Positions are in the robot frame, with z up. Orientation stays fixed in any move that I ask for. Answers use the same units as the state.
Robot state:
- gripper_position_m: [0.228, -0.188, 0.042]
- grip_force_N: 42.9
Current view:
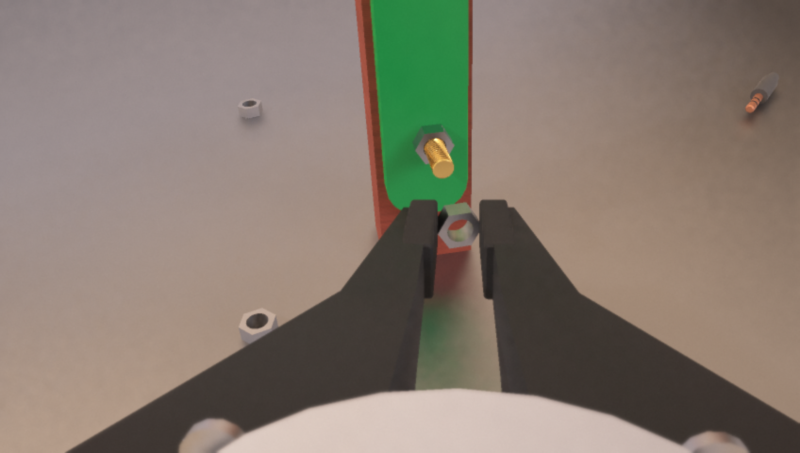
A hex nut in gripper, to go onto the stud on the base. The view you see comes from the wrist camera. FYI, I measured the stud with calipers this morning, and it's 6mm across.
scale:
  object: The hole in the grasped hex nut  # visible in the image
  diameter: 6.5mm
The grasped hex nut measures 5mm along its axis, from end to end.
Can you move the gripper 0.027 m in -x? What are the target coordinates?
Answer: [0.201, -0.188, 0.042]
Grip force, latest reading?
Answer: 42.9 N
